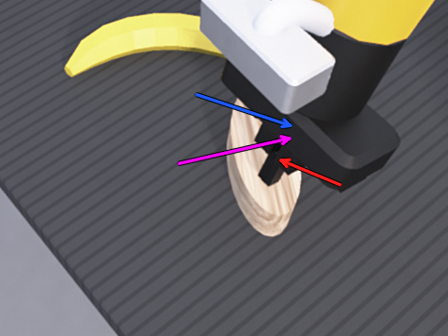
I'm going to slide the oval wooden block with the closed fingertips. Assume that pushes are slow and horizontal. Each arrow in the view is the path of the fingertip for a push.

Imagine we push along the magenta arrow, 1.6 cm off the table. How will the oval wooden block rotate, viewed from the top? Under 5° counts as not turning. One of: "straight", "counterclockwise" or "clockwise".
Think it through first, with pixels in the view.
The push goes from [179, 163] to [289, 138].
In the view, it goes mostly right.
The center of mass is at [261, 159].
The push's line passes above the center of mass.
Pushing right, above the center of mass, turns it clockwise.
Answer: clockwise
